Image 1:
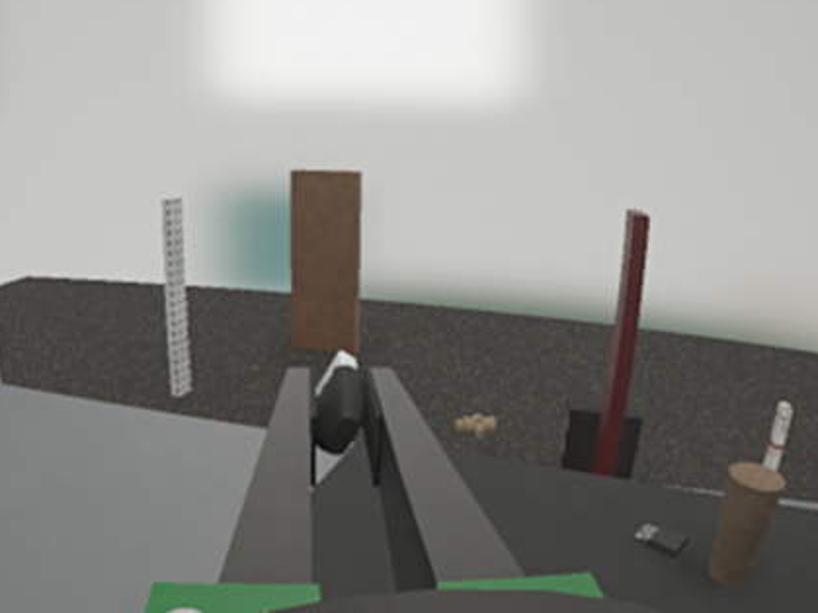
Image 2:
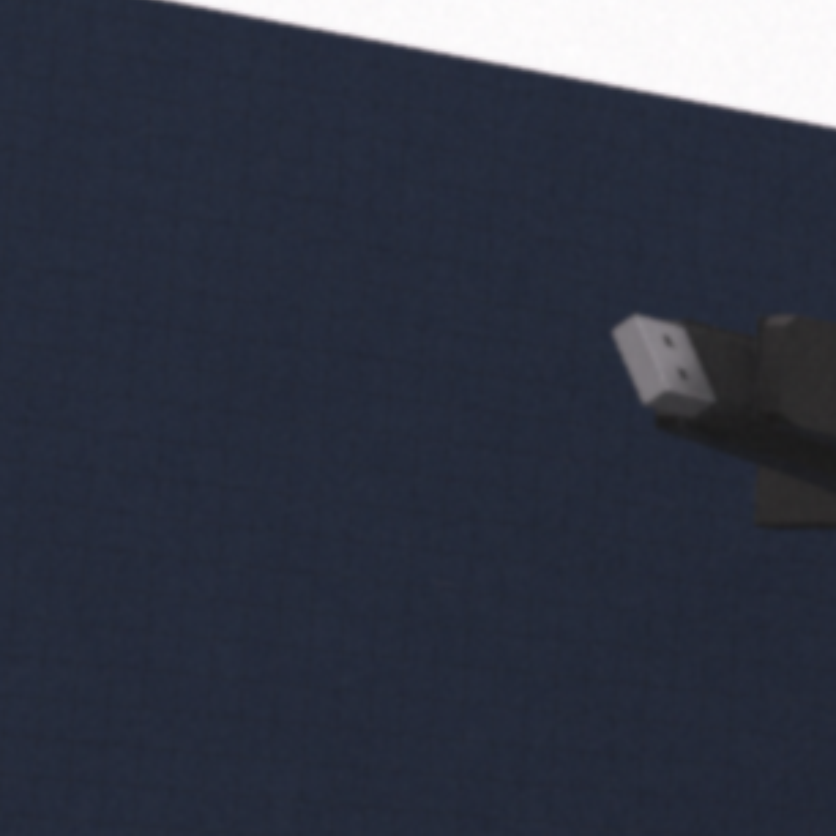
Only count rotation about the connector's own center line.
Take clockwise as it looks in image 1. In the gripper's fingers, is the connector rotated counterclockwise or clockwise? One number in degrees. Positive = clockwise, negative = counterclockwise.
30
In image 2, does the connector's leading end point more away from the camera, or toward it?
toward
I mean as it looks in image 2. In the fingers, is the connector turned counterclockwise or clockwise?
counterclockwise
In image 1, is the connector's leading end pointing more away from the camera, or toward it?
away
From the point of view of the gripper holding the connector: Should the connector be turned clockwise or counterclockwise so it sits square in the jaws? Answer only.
counterclockwise
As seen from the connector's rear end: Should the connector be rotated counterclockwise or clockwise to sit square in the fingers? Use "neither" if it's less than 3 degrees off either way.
counterclockwise
